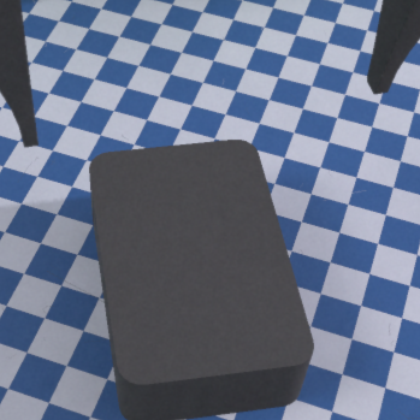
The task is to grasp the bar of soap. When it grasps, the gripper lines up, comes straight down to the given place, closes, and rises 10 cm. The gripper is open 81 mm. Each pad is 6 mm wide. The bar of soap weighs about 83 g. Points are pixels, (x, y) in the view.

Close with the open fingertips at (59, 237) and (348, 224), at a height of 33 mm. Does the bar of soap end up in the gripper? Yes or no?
No
